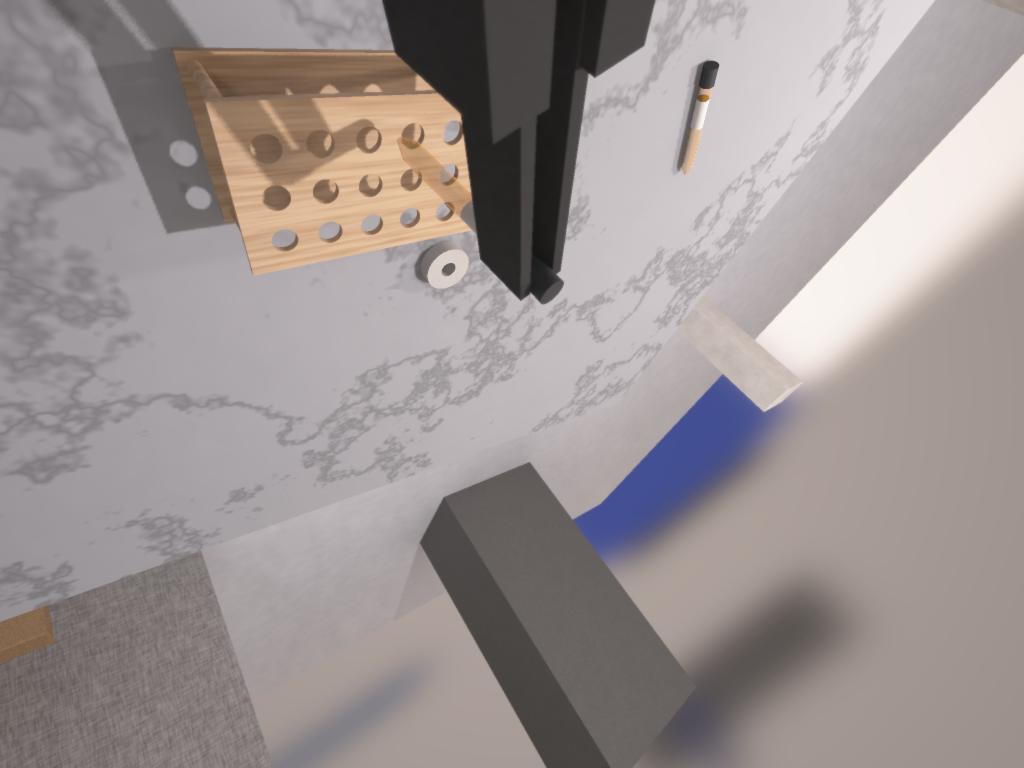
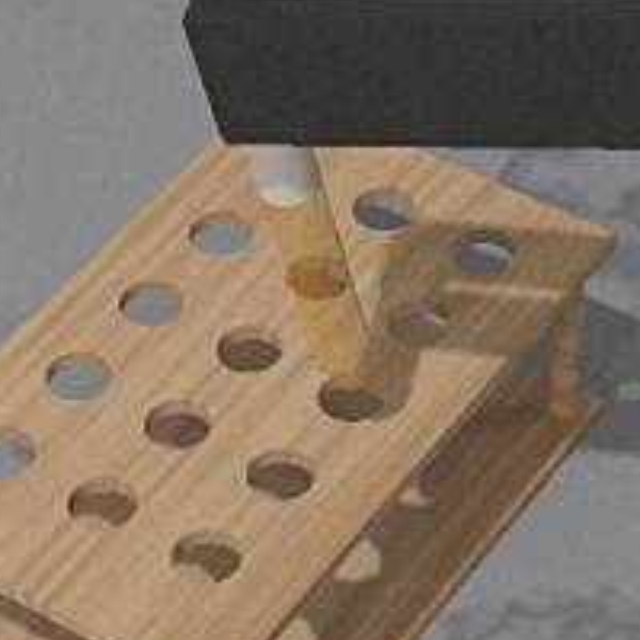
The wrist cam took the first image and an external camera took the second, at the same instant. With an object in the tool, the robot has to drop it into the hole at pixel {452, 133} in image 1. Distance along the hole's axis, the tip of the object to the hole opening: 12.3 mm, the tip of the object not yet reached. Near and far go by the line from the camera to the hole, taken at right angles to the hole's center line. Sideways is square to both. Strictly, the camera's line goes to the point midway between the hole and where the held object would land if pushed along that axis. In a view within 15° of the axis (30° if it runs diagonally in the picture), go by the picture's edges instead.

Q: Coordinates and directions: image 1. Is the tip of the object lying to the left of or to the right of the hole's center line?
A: left
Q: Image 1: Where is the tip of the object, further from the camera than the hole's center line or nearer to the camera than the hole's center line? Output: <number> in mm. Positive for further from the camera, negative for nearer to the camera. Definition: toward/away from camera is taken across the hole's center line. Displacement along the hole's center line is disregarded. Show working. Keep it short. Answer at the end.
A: Image 1: leading end at [399, 139], hole at [452, 133]
Image 2: leading end at [353, 384], hole at [206, 556]
Let g be the gap along the axis, d the offset away from image 1's camera, and s the offset to the right in image 1
s ≈ -17.5 mm
In image 1 it looks -14.2 mm out along the axis: 0.64 g + 0.77 d + 0.04 s = -14.2
In image 2 it looks 24.8 mm across the axis (right is positive): -0.99 d + 0.14 s = 24.8
Solving: g = 12.0 mm, d = -27.5 mm
Answer: -27.5
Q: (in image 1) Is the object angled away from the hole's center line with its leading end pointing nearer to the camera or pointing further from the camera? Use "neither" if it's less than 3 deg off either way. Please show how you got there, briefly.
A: Leading end at [399, 139]
50 mm back along its center line: [478, 218]
If it were straight, that would be at [464, 209]
The difference has a component of 18.7 px further from the camera
At about 2.01 px/mm, that's 18.7 / 2.01 = 9.3 mm
Its tail end leans asin(9.3 / 50) = 11° that way, so its leading end points nearer to the camera
Answer: nearer
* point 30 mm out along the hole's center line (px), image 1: [488, 167]
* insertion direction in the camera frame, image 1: [-0.57, -0.71, 0.42]
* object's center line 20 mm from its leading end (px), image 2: [326, 299]
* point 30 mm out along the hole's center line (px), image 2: [194, 421]
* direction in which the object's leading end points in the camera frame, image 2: [0.19, 0.61, 0.77]
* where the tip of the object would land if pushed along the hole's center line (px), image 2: [354, 438]
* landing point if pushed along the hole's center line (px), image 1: [385, 125]
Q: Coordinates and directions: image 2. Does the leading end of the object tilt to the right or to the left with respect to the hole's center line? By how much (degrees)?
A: 10 deg right
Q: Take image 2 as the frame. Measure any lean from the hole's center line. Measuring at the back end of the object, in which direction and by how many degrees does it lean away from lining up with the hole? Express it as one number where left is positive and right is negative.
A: +10°
